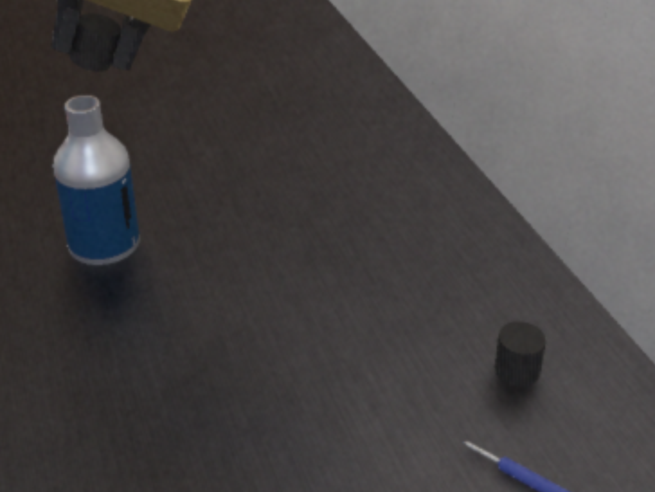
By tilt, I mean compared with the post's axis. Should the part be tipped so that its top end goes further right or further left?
left
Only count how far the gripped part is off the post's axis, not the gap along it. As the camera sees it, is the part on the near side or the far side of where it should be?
the far side
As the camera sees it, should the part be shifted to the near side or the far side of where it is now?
the near side
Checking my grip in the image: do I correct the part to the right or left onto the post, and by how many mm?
Left, 8 mm
